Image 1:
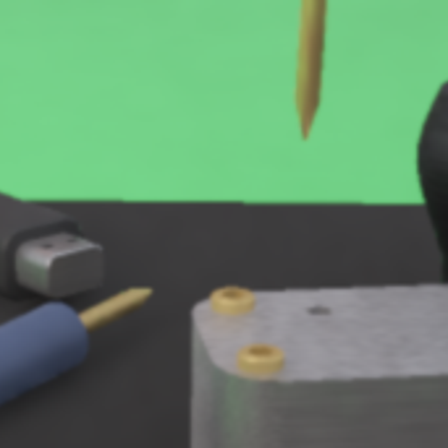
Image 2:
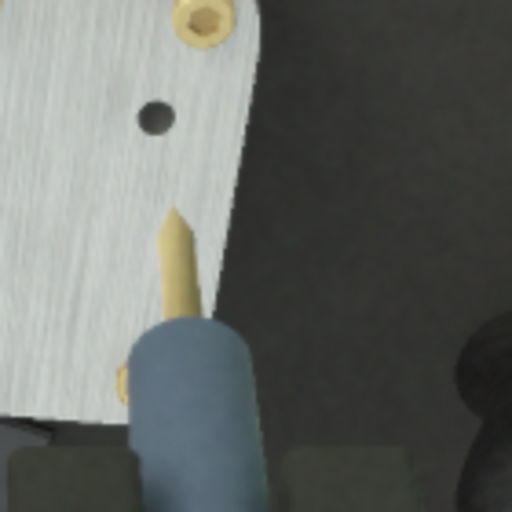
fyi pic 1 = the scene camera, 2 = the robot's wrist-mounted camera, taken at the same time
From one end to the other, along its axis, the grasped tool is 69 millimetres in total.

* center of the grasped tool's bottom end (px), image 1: x=305, y=140
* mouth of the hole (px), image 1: x=319, y=311
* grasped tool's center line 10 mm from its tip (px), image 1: x=310, y=54
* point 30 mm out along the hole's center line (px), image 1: x=331, y=67
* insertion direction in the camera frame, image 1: [0.00, 0.85, 0.52]
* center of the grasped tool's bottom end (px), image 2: x=173, y=208
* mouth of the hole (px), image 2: x=156, y=118
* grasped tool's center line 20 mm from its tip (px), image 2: x=186, y=341
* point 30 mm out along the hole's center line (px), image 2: x=175, y=290
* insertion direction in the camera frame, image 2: [-0.01, -0.61, 0.79]
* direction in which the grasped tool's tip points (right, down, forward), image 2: [0.00, -0.63, 0.78]
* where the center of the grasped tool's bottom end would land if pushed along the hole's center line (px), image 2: x=159, y=89
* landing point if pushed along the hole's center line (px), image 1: x=297, y=312
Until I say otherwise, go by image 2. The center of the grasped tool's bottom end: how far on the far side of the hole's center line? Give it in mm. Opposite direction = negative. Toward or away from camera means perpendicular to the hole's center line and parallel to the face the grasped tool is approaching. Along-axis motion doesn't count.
-3
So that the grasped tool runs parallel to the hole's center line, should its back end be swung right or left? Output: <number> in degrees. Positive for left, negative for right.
-1
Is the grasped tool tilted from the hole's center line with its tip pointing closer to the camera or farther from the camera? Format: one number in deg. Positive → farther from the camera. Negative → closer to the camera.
-1
